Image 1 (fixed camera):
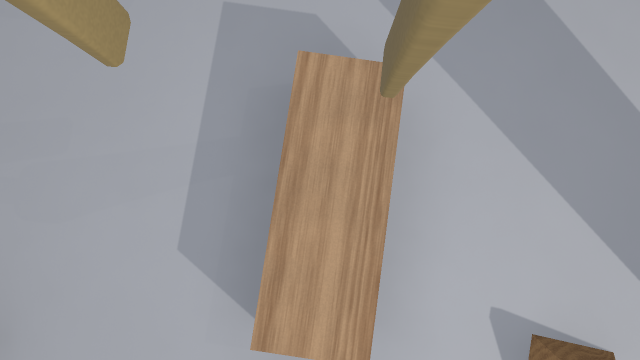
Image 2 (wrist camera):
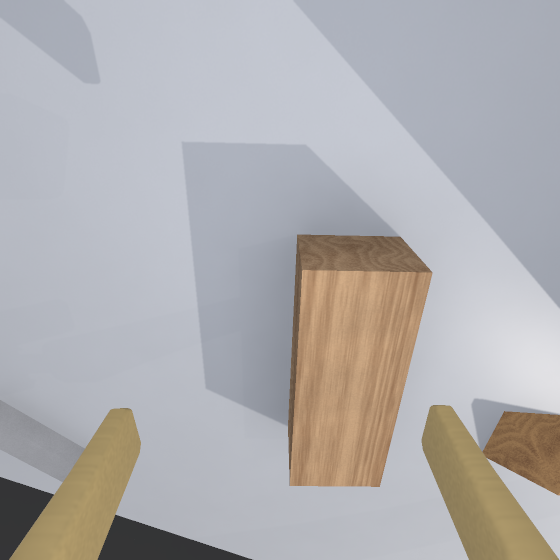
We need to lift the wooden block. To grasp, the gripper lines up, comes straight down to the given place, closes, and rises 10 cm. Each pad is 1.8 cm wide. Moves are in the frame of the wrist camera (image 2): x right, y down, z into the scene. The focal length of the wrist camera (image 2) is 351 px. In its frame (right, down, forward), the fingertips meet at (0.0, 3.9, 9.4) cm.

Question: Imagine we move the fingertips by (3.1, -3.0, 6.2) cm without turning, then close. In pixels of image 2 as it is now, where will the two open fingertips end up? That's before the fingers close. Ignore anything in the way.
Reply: (263, 299) and (436, 298)

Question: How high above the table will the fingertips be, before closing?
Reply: 1.4 cm

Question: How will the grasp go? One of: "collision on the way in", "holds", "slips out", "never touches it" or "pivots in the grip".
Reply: holds

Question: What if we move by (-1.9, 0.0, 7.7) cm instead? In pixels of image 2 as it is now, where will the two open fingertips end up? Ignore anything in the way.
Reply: (161, 360) and (320, 359)

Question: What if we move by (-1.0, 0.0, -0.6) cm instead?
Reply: (84, 437) and (394, 434)

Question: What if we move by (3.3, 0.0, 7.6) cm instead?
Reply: (268, 361) and (428, 359)
